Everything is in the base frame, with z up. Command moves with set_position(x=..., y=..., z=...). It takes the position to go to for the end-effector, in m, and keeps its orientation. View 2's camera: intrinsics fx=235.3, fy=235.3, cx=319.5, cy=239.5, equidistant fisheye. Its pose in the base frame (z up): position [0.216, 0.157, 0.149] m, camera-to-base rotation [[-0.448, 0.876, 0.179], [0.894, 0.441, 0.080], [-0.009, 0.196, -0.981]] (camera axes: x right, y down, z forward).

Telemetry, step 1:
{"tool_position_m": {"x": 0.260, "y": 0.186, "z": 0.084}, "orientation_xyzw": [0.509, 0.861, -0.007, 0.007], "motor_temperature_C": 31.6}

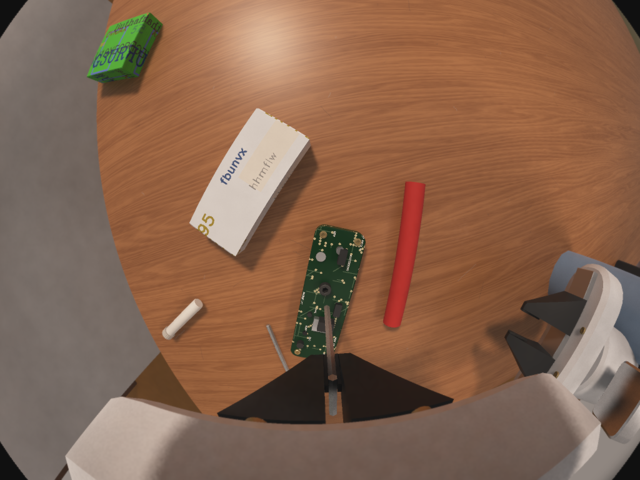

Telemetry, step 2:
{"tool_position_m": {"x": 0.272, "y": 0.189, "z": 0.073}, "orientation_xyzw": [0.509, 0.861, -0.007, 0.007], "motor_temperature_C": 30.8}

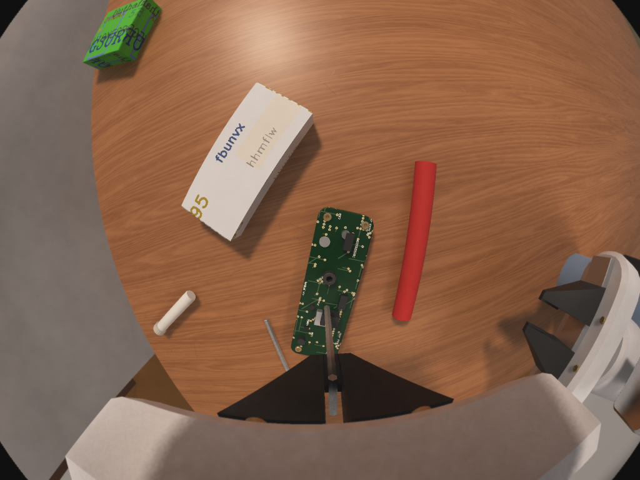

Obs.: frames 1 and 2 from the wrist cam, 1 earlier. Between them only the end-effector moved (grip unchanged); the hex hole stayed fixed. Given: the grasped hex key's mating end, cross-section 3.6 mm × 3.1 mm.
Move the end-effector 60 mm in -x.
set_position(x=0.212, y=0.189, z=0.073)
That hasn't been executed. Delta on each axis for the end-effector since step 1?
{"x": 0.012, "y": 0.003, "z": -0.011}
